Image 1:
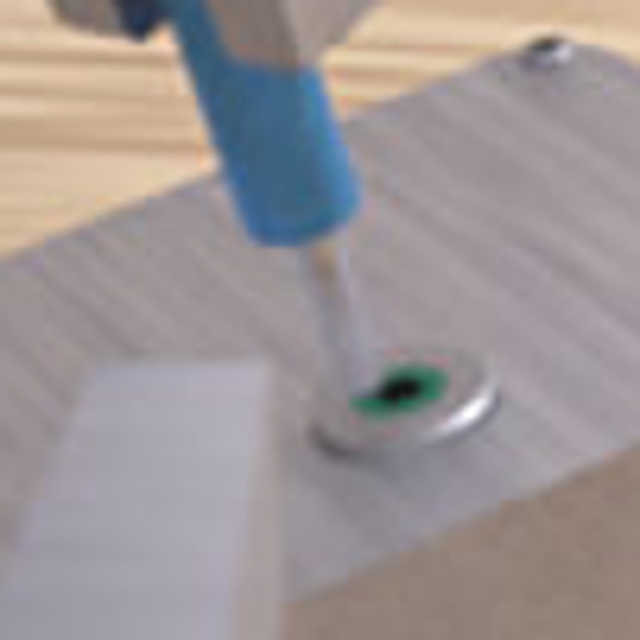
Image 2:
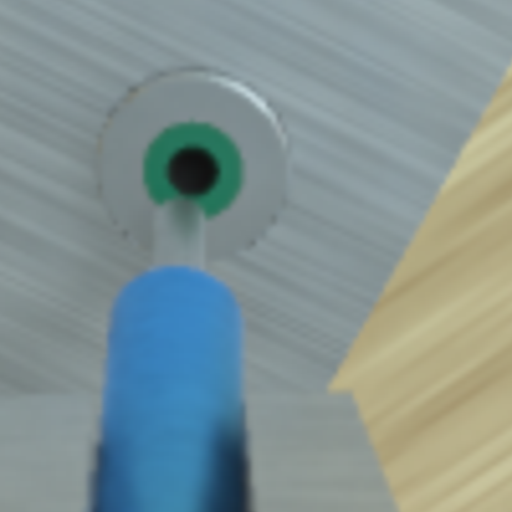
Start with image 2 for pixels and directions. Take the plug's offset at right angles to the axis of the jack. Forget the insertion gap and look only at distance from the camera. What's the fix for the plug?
Move it toward the camera.
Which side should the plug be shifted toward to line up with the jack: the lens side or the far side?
the lens side
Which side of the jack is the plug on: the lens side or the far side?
the far side
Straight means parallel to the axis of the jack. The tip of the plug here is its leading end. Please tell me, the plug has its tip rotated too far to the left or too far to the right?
Too far to the left.
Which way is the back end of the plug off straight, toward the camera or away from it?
Away from the camera, by 8°.
